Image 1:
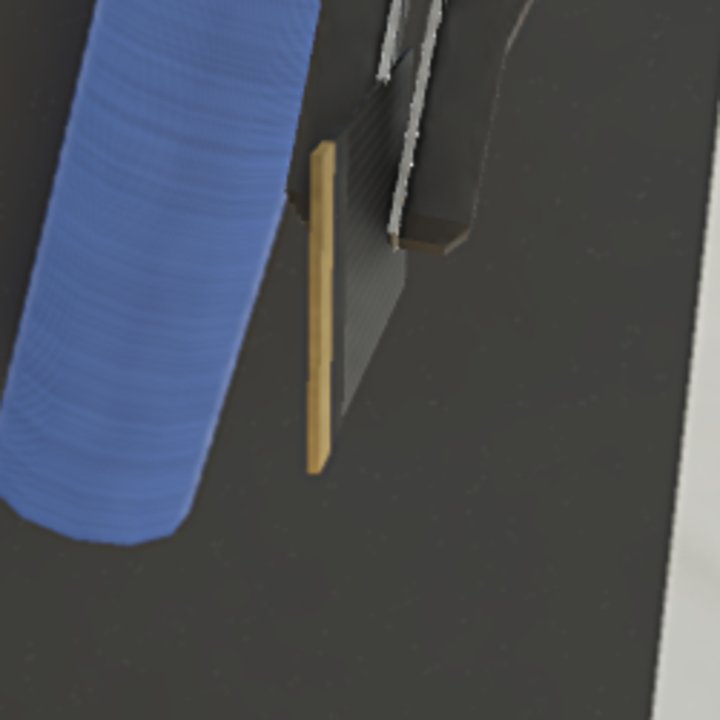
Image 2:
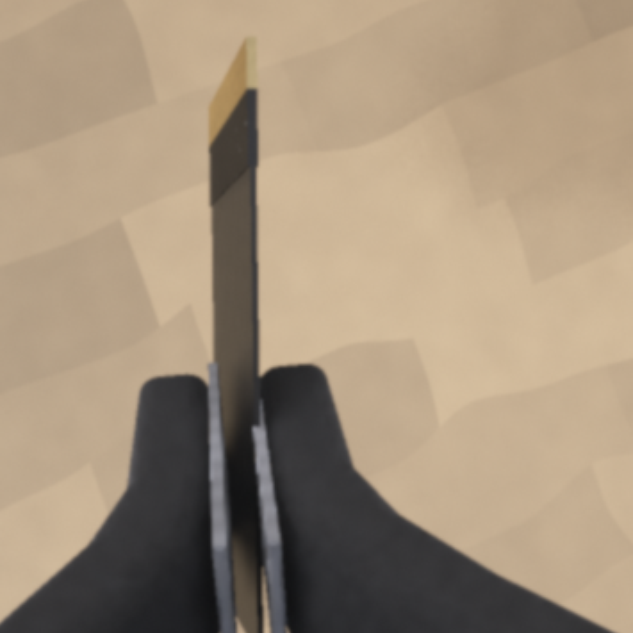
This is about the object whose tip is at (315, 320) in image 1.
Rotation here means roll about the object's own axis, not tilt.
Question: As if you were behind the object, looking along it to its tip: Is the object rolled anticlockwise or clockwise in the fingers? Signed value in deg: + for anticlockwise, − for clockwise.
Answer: -8
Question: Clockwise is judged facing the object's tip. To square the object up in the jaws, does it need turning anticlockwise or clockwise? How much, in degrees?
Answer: clockwise, 8°
